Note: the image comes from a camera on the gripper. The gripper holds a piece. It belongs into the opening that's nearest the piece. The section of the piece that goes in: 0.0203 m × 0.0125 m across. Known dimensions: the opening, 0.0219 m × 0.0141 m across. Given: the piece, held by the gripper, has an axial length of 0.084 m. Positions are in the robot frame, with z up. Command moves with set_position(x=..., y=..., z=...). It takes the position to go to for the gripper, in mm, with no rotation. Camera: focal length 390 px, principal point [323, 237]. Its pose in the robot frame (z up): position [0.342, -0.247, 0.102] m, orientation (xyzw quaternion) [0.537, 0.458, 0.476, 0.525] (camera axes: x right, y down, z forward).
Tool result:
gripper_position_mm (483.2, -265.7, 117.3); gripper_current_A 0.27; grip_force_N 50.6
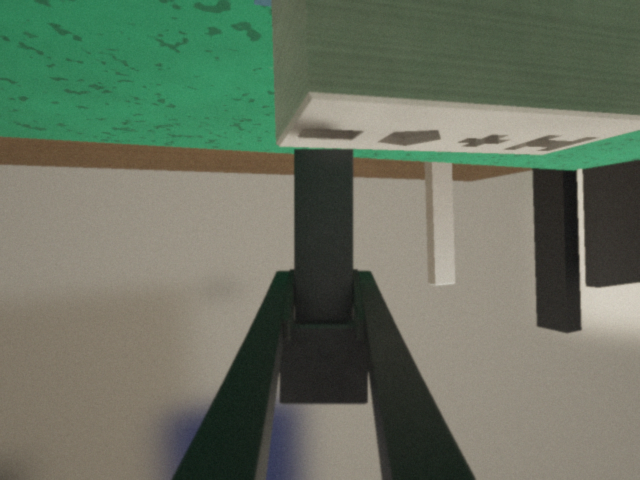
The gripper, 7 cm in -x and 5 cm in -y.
set_position(x=413.2, y=-315.7, z=117.3)
